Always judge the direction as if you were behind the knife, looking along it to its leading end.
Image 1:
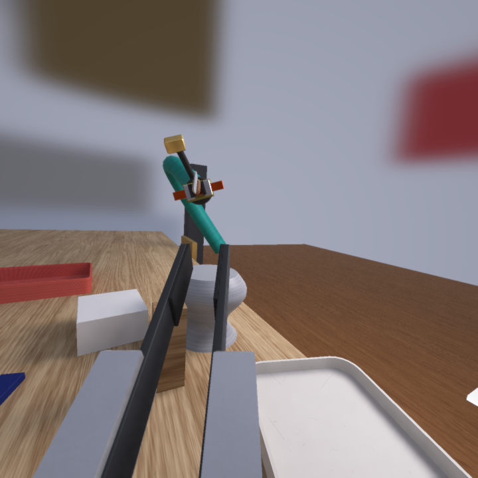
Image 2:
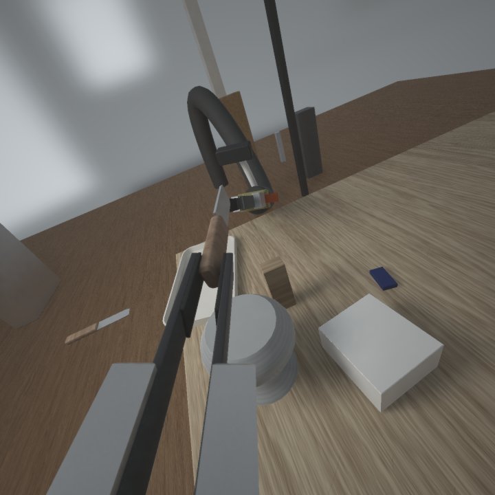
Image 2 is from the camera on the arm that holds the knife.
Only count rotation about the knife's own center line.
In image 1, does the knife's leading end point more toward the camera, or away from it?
toward
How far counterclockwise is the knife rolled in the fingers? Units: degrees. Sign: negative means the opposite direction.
22
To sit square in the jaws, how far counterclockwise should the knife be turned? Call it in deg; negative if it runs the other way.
-22
